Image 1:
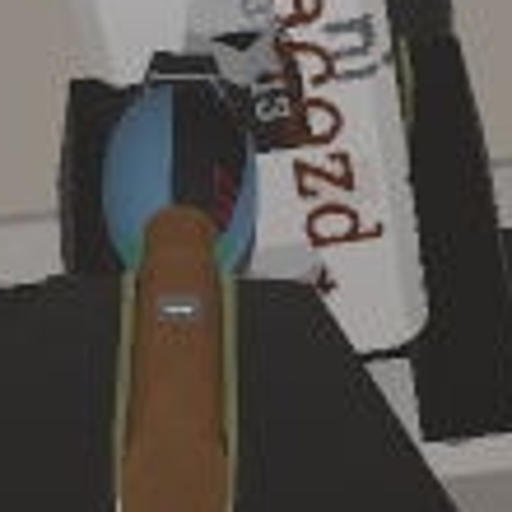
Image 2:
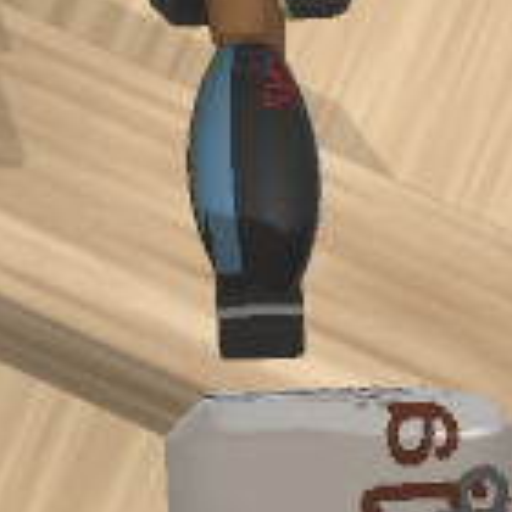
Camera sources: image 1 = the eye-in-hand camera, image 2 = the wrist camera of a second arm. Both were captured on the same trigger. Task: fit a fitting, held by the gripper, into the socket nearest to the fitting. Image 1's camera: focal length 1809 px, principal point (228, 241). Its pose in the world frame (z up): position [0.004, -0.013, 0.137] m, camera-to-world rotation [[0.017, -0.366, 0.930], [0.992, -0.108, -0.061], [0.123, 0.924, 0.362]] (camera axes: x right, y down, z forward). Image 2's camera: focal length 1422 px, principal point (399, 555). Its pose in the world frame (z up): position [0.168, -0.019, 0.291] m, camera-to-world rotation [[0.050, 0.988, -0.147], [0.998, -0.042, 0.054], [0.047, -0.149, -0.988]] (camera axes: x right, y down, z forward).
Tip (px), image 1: (183, 87)
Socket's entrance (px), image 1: (234, 38)
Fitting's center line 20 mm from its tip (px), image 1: (179, 245)
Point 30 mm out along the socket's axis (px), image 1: (245, 294)
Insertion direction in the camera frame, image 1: [-0.02, -0.61, 0.79]
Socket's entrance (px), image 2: (315, 390)
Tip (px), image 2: (265, 357)
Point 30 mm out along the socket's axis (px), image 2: (300, 27)
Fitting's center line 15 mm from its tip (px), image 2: (255, 176)
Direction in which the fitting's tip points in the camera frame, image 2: [0.04, 0.99, 0.10]
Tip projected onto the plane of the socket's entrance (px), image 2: (266, 392)
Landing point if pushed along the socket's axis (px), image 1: (183, 66)
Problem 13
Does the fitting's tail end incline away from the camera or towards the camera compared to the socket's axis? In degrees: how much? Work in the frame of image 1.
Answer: 2 degrees towards
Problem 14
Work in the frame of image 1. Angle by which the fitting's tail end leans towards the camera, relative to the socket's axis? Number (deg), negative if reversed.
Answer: 2
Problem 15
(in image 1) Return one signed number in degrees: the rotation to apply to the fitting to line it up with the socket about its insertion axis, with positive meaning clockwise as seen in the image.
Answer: -12
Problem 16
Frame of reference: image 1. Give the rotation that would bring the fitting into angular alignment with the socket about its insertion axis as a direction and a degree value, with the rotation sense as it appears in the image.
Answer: anticlockwise 12 deg
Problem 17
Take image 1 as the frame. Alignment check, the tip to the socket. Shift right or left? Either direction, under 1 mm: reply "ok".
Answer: Right
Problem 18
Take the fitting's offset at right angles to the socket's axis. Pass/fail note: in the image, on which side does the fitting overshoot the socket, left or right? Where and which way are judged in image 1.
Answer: Left
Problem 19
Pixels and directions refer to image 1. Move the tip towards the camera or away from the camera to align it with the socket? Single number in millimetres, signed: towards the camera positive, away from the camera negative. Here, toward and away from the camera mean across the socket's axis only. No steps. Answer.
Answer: 2
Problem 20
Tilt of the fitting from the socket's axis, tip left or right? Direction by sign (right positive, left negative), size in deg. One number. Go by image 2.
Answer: 0
